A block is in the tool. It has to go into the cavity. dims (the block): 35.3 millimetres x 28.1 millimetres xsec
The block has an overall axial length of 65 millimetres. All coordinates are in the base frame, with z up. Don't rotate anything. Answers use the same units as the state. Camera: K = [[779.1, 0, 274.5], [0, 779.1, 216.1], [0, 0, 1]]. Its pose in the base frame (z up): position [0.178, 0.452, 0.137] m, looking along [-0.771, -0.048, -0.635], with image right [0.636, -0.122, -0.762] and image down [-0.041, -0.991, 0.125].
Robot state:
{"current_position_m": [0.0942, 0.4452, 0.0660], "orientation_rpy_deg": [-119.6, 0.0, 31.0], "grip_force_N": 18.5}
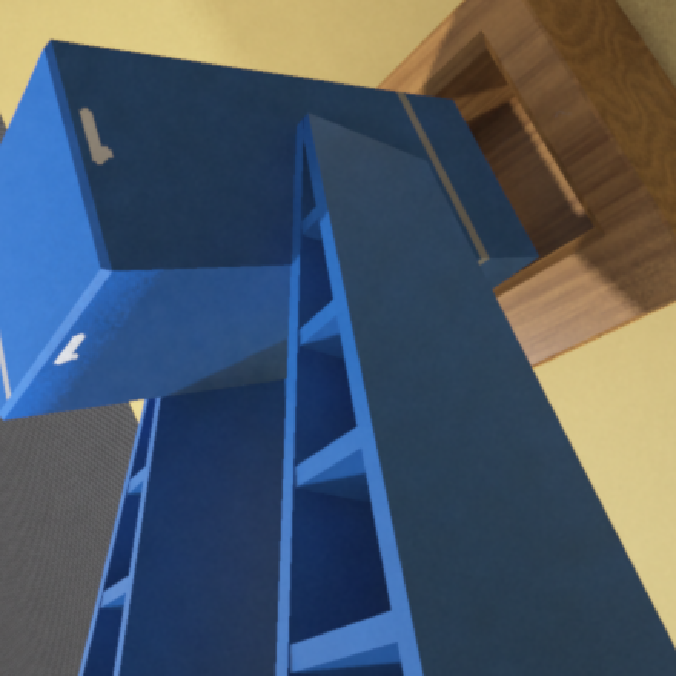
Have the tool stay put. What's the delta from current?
[0.0000, 0.0000, 0.0000]
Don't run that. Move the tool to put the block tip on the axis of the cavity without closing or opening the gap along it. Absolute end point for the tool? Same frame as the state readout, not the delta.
[0.0919, 0.4503, 0.0660]
